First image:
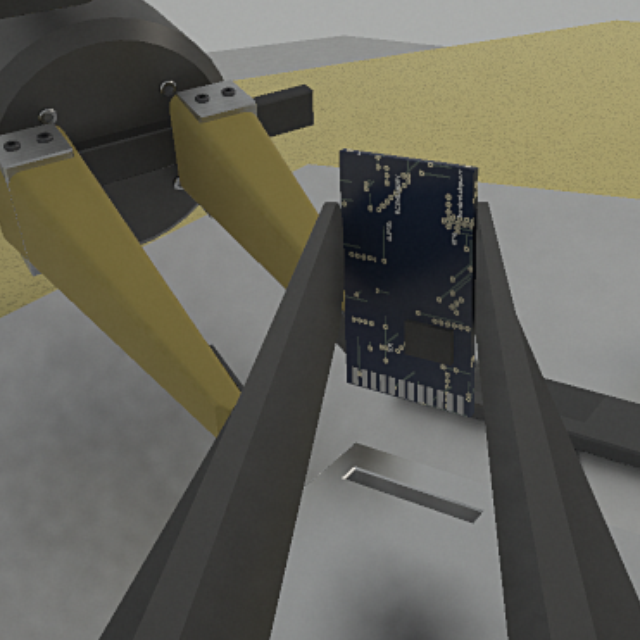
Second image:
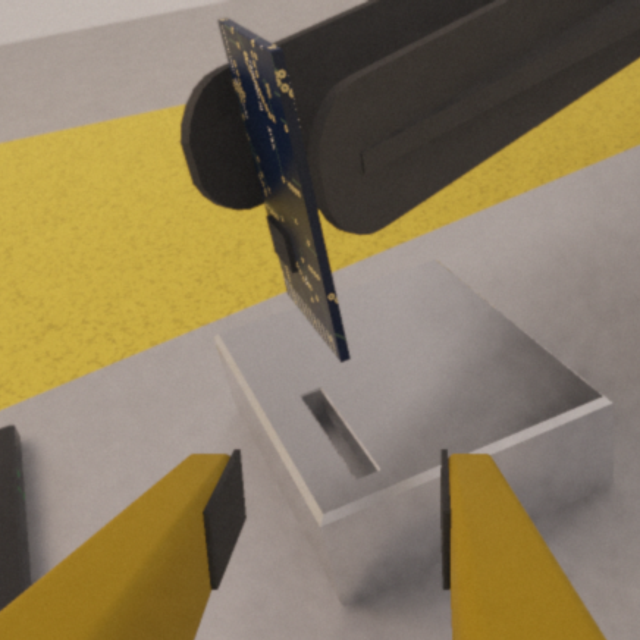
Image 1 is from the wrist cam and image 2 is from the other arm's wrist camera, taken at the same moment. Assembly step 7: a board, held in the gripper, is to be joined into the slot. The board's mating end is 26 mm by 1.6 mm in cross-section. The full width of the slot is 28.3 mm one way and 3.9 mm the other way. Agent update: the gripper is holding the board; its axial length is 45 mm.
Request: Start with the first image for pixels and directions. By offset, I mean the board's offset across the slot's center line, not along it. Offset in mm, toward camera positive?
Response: 0.8 mm
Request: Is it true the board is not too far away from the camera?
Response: Yes
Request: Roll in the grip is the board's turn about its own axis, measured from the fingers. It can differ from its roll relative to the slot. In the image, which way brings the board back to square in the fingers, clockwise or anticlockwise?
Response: anticlockwise
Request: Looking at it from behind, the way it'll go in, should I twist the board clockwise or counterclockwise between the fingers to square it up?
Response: counterclockwise
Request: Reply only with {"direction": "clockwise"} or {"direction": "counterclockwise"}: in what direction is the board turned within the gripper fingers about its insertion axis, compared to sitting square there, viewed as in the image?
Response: {"direction": "clockwise"}
